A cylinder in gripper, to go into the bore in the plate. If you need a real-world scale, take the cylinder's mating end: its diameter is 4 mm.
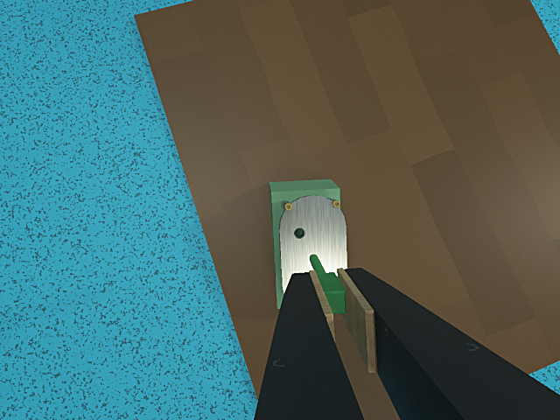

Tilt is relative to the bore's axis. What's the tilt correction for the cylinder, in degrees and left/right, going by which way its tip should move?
4° left
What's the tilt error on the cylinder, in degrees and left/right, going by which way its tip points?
4° right
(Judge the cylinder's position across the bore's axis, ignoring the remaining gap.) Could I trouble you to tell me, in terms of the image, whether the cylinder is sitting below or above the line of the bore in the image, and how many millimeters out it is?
Below, 4.7 mm
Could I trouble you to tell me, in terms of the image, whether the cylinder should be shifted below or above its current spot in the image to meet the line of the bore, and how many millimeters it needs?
Above, 4.7 mm
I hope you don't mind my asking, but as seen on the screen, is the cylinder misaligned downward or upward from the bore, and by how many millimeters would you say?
Downward, 4.7 mm
